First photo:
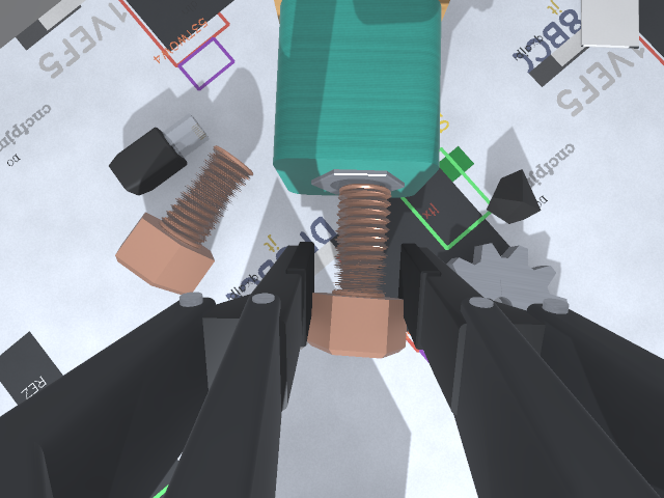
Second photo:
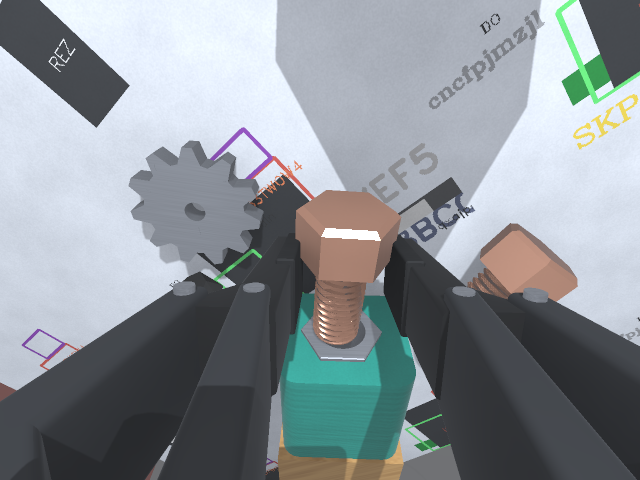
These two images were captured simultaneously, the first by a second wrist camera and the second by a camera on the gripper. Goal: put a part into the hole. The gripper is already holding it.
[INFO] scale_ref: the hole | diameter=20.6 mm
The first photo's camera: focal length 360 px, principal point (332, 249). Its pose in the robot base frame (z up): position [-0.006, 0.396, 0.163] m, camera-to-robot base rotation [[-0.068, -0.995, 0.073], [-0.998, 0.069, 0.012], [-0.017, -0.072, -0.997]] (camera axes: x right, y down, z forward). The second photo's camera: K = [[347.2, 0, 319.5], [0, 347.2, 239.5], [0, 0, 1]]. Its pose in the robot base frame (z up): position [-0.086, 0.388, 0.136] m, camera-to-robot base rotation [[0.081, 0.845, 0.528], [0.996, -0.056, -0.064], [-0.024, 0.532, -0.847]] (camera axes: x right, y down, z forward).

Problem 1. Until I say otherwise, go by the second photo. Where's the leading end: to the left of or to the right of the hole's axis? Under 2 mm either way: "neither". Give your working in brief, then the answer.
Leading end at (335, 327), hole at (341, 329)
Gap along the axis ≈ 1.6 mm
Pushed straight in, it lands at (335, 330)
Its miss has a component of 6.1 px to the left
Scale that way ≈ 2.32 px/mm
Offset = 6.1 / 2.32 = 2.6 mm
Answer: left
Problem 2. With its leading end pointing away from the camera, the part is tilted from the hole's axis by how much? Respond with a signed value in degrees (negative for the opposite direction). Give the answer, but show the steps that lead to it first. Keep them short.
Leading end at (335, 327)
50 mm back along its center line: (347, 228)
If it were straight, that would be at (341, 226)
The difference has a component of 1.3 px nearer to the camera
At about 1.42 px/mm, that's 1.3 / 1.42 = 0.9 mm
Its tail end leans asin(0.9 / 50) = 1° that way, so its leading end points further from the camera
Answer: +1
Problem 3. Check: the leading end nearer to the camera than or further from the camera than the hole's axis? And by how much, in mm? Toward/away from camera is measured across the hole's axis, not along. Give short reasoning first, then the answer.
The second photo: leading end at (335, 327), hole at (341, 329)
The first photo: leading end at (364, 190), hole at (357, 186)
Let g be the gap along the axis, d the offset away from the second photo's camera, and s the offset to the right in the second photo
s ≈ -2.6 mm
In the second photo it looks 0.6 mm out along the axis: 0.69 g + 0.72 d + 0.01 s = 0.6
In the first photo it looks 1.4 mm out along the axis: 0.97 g + 0.24 d - 0.03 s = 1.4
Solving: g = 1.5 mm, d = -0.6 mm
Answer: nearer, 0.6 mm
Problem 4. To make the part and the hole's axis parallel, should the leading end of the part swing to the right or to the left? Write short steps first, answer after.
Leading end at (335, 327)
50 mm back along its center line: (347, 228)
If it were straight, that would be at (341, 226)
The difference has a component of 5.2 px to the right
At about 2.86 px/mm, that's 5.2 / 2.86 = 1.8 mm
Its tail end leans asin(1.8 / 50) = 2° that way, so its leading end points to the left
Answer: right
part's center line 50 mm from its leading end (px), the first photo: (356, 326)
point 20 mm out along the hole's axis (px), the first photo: (356, 239)
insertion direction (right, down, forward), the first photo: [0.04, -1.00, 0.07]
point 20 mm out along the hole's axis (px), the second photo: (344, 294)
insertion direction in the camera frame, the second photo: [-0.02, 0.85, 0.53]
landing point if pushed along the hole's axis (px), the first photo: (365, 186)
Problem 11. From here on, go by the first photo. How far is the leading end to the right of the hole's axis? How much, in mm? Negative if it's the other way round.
+2.7
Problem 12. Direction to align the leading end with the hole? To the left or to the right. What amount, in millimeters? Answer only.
left, 2.7 mm
